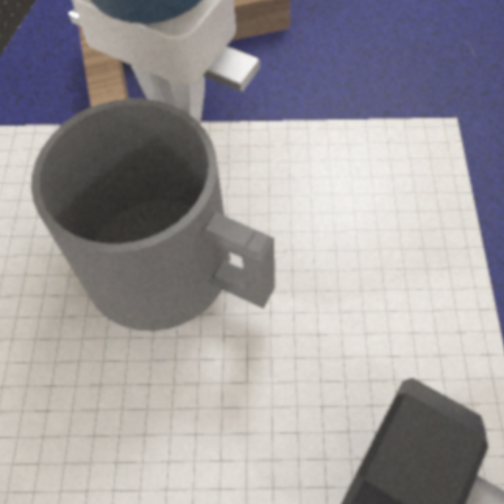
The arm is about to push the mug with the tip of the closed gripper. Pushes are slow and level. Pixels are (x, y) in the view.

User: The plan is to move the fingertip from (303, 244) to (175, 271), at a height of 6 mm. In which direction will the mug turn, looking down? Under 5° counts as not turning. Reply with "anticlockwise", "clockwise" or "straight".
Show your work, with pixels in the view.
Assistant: In the view, it goes mostly left.
The center of mass is at (156, 232). Projected to the push's height, it's at (165, 261).
The push's line passes below the center of mass.
Pushing left, below the center of mass, turns it clockwise.
Answer: clockwise
